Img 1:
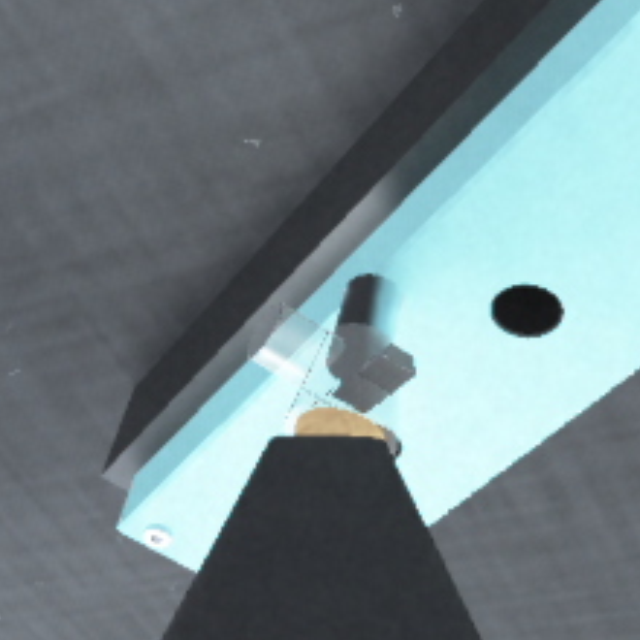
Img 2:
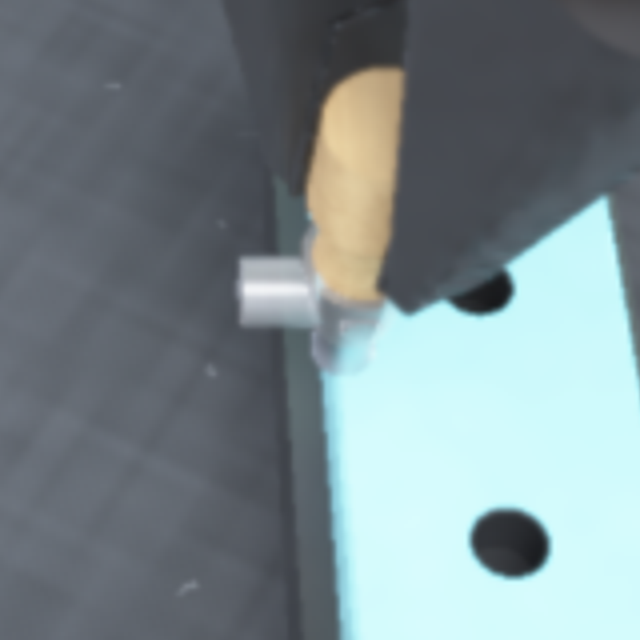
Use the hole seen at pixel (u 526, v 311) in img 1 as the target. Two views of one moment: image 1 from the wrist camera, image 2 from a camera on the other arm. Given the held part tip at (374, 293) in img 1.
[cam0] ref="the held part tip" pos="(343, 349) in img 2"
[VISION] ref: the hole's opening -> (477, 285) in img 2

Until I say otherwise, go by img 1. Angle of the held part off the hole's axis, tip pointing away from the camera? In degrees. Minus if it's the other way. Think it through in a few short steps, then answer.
If it were straight, the held part would be seen about 43° from end-on
It's seen about 49° from end-on
Its rear end leans 49 - 43 = 6° further from the camera, so its tip points nearer to the camera
=> -6

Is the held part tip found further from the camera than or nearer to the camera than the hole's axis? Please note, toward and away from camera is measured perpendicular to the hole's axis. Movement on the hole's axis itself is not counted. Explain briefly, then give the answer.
Img 1: tip at (374, 293), hole at (526, 311)
Img 2: tip at (343, 349), hole at (477, 285)
Let g be the gap along the axis, d the offset away from img 1's camera, and s the offset to the right in img 1
s ≈ -19.9 mm
In img 1 it looks -1.5 mm out along the axis: 0.69 g + 0.73 d + 0.07 s = -1.5
In img 2 it looks -11.0 mm out along the axis: 0.6 g - 0.52 d + 0.61 s = -11.0
Solving: g = 1.0 mm, d = -1.1 mm
=> Nearer

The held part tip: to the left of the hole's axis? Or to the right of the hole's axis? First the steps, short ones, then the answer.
Tip at (374, 293), hole at (526, 311)
Gap along the axis ≈ 1.0 mm
Pushed straight in, it lands at (375, 288)
Its miss has a component of 152.8 px to the left
Scale that way ≈ 7.67 px/mm
Offset = 152.8 / 7.67 = 19.9 mm
=> Left
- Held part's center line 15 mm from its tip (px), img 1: (352, 384)
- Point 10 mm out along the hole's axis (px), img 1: (525, 367)
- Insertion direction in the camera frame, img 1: [0.15, -0.57, 0.81]
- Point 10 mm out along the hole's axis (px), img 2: (488, 236)
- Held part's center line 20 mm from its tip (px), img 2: (360, 267)
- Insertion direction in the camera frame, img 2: [-0.02, 0.57, 0.82]
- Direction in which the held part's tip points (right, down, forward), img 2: [-0.03, 0.47, 0.88]
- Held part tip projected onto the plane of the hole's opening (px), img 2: (342, 353)

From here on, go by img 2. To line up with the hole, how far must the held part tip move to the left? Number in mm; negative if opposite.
-14.5
